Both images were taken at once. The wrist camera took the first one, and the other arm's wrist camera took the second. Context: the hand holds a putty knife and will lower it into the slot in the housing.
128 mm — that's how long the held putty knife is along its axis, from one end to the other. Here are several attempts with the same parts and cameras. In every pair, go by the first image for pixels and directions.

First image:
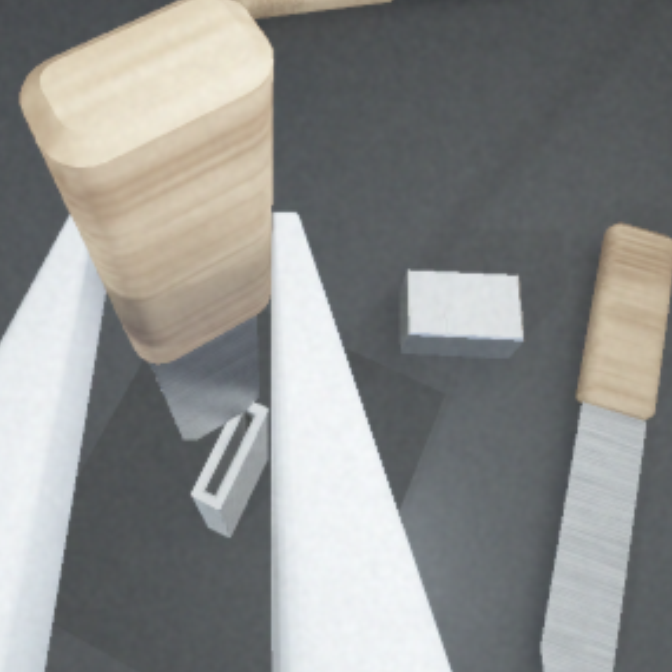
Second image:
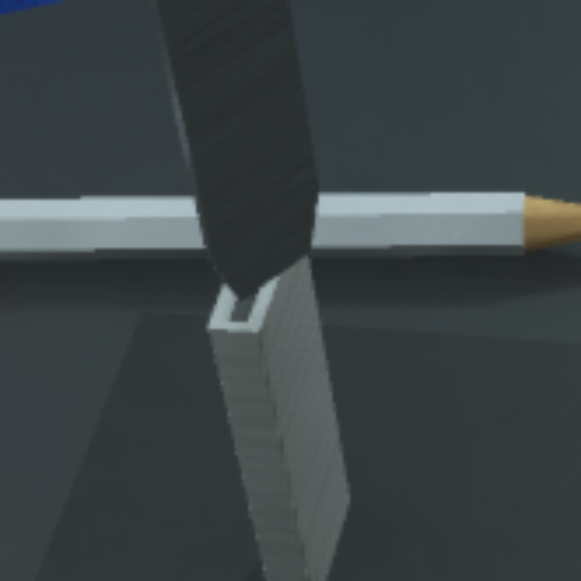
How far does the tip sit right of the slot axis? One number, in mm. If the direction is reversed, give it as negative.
-2

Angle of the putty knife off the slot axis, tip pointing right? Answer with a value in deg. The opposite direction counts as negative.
0

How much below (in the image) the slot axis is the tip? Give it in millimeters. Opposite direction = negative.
-5

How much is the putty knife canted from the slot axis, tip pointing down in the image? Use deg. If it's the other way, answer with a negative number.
0
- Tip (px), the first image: (222, 423)
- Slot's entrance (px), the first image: (230, 451)
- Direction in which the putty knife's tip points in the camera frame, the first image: [0.00, 0.44, 0.90]

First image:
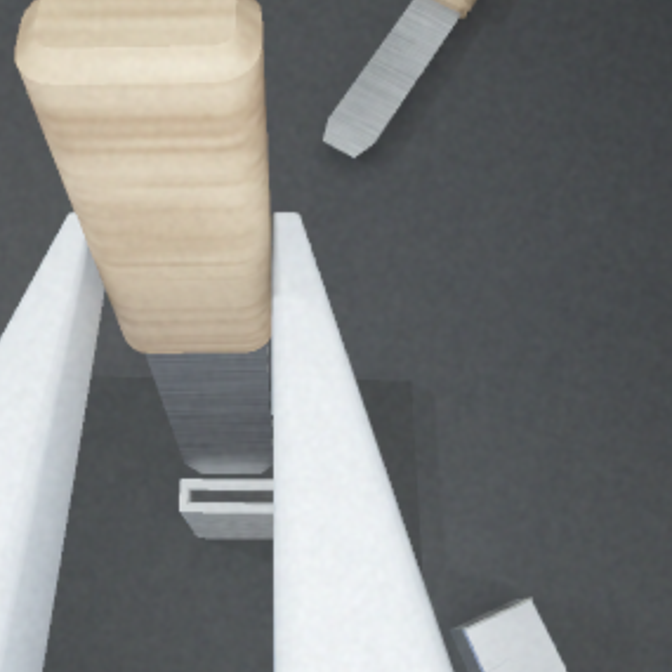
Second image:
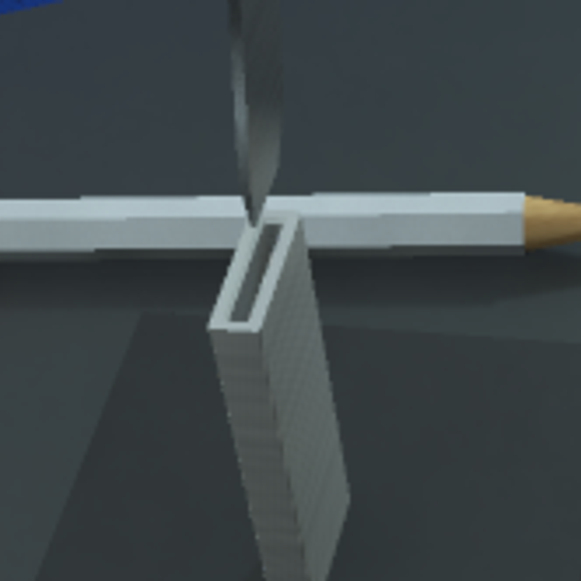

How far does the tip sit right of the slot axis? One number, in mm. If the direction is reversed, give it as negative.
0

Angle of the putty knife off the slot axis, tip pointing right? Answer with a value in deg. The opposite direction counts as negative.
+1

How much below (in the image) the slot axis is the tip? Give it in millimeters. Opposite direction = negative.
-3

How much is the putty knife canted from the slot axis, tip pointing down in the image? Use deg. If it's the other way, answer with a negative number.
+6
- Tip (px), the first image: (231, 471)
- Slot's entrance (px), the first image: (233, 496)
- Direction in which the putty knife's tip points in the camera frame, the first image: [0.02, 0.54, 0.84]

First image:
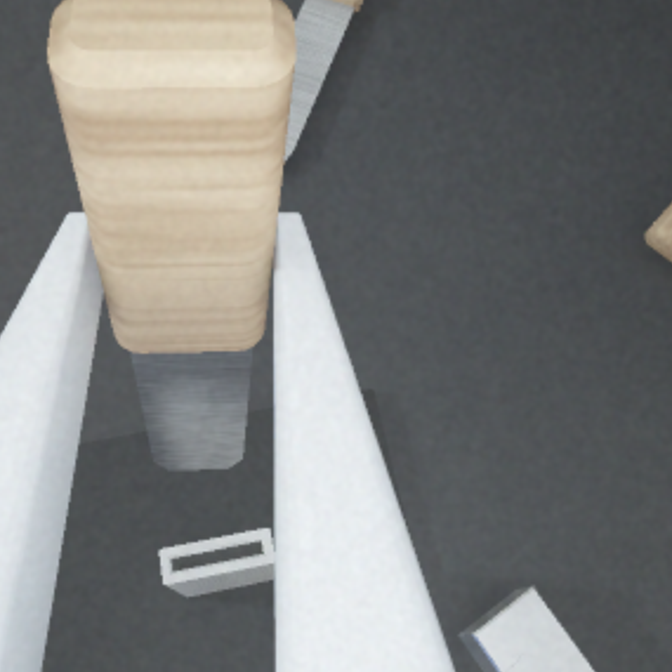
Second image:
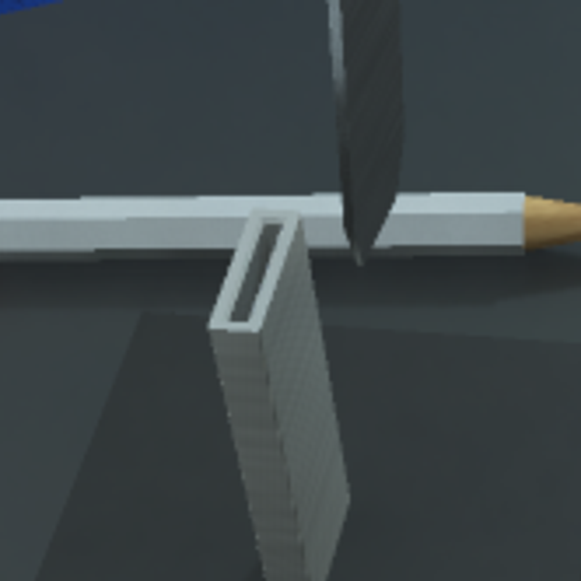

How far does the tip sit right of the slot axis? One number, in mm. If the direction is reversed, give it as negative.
-4

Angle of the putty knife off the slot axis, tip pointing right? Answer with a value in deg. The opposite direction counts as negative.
-3

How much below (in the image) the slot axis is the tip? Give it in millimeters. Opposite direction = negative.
-16

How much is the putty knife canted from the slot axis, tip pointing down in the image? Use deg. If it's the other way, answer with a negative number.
+6
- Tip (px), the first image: (198, 468)
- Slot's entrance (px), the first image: (217, 555)
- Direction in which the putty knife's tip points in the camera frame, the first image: [-0.05, 0.53, 0.84]

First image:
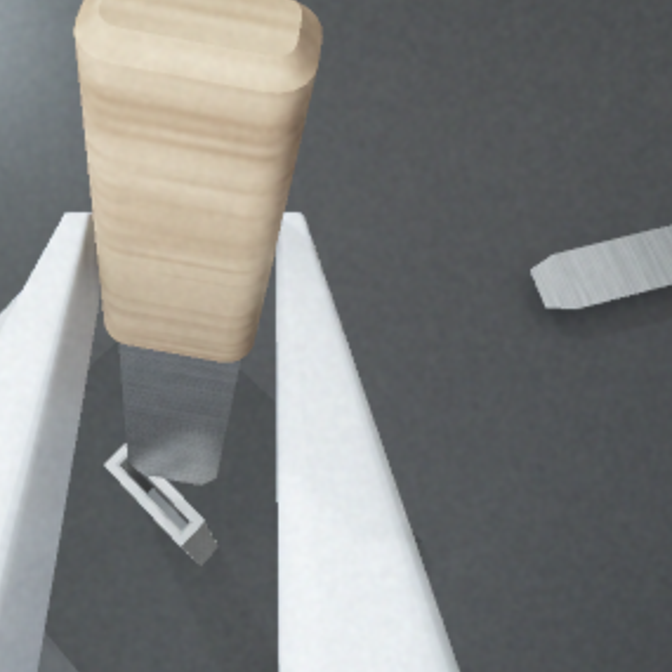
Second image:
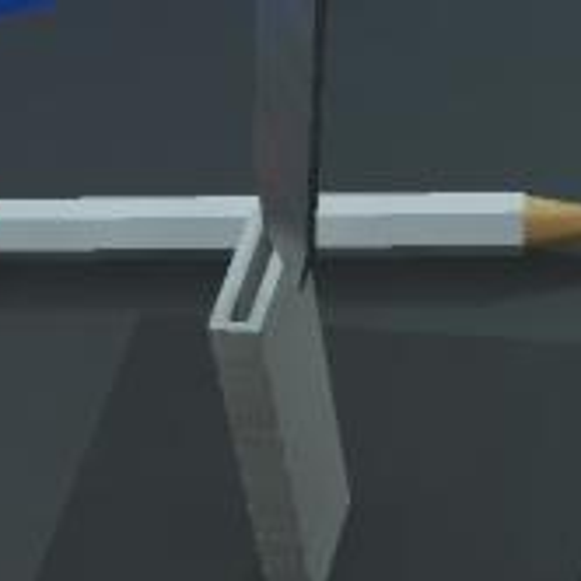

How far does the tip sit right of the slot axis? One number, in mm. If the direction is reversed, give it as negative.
+4

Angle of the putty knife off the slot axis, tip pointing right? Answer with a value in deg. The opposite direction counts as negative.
-7

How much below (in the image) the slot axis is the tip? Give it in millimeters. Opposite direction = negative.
-2

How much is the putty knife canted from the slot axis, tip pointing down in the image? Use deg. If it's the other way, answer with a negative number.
+7
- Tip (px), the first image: (172, 478)
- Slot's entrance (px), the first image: (153, 492)
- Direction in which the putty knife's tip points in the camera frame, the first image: [-0.11, 0.55, 0.83]
